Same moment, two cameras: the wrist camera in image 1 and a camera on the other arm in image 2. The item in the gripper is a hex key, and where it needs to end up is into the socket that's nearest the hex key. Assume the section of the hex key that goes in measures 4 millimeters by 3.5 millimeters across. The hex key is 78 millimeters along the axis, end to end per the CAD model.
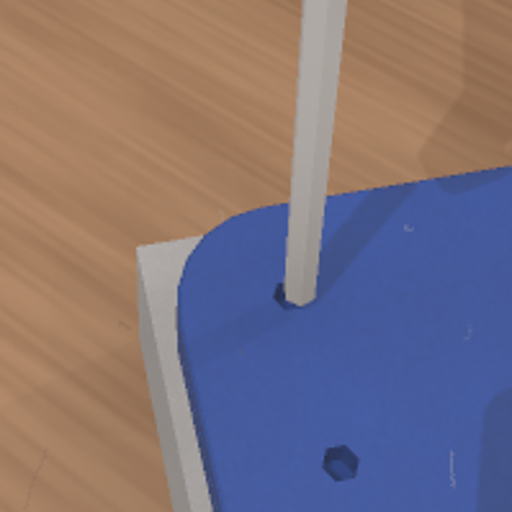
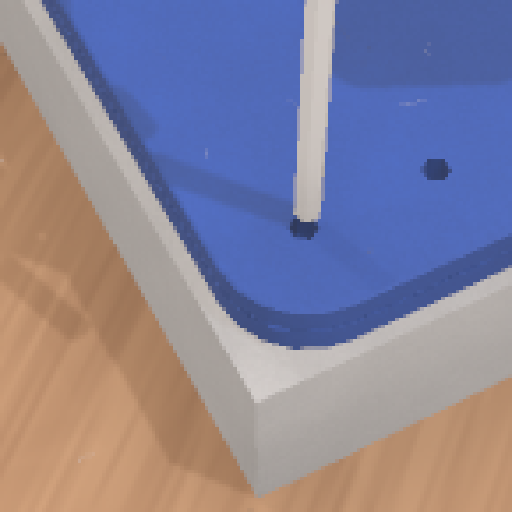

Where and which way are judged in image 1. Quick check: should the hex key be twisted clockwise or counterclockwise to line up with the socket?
clockwise
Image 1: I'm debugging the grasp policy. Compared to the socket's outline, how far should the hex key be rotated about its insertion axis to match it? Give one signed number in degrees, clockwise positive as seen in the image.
19°
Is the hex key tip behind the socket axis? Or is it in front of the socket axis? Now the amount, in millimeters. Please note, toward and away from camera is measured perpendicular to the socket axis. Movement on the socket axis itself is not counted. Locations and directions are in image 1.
0.6 mm in front
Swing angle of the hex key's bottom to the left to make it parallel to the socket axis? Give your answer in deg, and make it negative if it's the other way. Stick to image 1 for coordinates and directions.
3
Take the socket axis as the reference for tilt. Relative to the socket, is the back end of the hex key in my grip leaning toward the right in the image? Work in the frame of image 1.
No
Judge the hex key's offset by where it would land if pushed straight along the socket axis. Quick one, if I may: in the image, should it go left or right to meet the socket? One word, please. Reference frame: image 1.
left
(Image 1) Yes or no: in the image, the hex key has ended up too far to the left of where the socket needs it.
No
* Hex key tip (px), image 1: [299, 292]
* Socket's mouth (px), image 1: [289, 295]
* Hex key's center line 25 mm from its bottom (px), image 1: [309, 177]
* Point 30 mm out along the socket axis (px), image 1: [315, 153]
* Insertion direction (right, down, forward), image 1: [0.00, 0.65, 0.76]
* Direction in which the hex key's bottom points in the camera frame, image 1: [0.05, 0.65, 0.76]
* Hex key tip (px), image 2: [307, 211]
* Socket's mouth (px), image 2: [303, 227]
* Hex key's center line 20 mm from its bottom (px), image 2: [312, 130]
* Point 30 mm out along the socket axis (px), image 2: [305, 93]
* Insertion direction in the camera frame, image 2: [-0.03, 0.66, 0.75]
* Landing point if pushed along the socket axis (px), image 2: [307, 221]
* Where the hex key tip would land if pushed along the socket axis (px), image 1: [297, 301]
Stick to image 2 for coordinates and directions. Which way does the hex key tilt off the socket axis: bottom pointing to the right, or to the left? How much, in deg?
1° left
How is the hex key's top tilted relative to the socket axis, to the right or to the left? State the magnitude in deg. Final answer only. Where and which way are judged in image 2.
1° right
